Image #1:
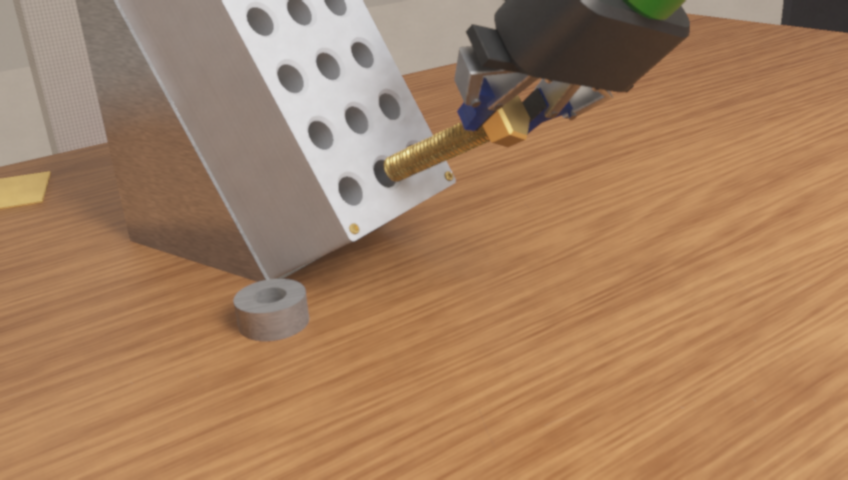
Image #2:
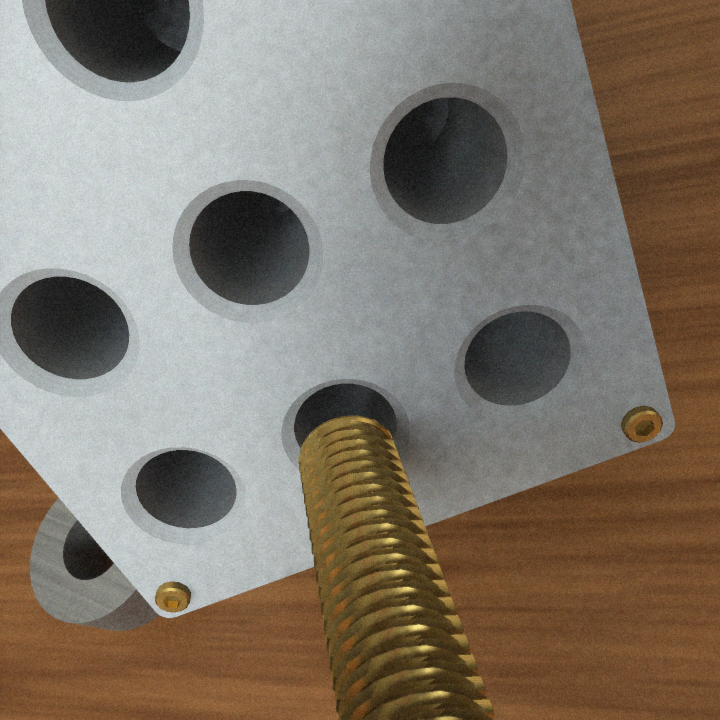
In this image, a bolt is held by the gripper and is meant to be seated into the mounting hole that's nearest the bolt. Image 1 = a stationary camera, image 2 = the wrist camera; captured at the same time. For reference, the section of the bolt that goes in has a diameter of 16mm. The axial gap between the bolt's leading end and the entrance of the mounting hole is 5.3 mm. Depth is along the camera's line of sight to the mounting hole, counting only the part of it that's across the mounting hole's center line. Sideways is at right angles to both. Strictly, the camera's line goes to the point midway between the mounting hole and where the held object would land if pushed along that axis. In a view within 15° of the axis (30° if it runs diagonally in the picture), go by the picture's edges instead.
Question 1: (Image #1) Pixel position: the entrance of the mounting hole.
(387,172)
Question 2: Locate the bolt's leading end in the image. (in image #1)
(393,169)
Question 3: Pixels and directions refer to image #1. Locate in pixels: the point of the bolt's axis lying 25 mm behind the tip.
(426,154)
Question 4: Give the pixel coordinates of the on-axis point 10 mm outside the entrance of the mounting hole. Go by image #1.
(398,166)
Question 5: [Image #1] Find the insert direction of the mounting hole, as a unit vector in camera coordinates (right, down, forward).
[-0.66, 0.29, 0.69]
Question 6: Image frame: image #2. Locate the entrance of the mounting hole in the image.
(346,434)
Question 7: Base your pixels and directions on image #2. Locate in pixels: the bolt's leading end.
(346,454)
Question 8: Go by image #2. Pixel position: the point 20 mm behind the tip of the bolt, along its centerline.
(369,544)
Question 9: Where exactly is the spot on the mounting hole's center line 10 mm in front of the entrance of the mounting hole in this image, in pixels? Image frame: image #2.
(348,472)
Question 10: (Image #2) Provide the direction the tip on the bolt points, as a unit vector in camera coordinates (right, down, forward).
[-0.17, -0.48, 0.86]
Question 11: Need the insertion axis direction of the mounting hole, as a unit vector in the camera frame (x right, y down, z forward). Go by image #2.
[-0.05, -0.47, 0.88]
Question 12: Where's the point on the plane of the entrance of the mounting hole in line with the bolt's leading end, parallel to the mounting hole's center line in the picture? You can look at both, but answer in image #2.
(345,435)
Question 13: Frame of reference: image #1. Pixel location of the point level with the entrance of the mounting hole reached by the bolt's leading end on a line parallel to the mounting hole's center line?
(387,172)
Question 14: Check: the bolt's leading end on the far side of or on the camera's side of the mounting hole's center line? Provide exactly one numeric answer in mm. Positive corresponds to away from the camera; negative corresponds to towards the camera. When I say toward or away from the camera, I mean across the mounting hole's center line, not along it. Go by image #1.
-0.2
